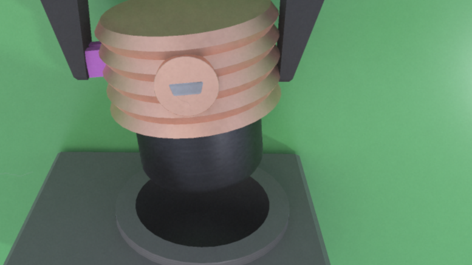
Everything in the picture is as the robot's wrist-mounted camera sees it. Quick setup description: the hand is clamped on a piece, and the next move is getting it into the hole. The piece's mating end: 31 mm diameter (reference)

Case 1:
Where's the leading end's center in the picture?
(202, 159)
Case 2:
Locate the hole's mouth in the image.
(202, 200)
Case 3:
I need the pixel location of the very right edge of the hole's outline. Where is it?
(269, 201)
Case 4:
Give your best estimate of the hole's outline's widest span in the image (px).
134 px
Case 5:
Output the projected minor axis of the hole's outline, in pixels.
83 px
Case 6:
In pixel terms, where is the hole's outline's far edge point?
(202, 163)
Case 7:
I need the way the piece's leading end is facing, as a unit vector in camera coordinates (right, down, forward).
[0.10, 0.88, 0.46]
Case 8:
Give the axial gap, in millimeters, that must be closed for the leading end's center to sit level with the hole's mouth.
11.9 mm
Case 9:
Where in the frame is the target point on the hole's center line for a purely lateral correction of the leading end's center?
(202, 163)
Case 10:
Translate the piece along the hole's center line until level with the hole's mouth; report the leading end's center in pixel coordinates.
(202, 196)
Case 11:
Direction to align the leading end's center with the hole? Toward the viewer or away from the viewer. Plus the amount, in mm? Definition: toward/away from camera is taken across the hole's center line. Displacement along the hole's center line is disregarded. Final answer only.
Toward, 1.8 mm
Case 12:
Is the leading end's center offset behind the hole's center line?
Yes
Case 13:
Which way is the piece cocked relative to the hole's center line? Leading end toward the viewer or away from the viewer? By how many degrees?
Toward, 1 deg
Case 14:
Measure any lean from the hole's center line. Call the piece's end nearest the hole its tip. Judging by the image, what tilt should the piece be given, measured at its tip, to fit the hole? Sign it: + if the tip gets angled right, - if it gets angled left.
-6°
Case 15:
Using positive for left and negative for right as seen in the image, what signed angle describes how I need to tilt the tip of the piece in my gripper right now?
6°
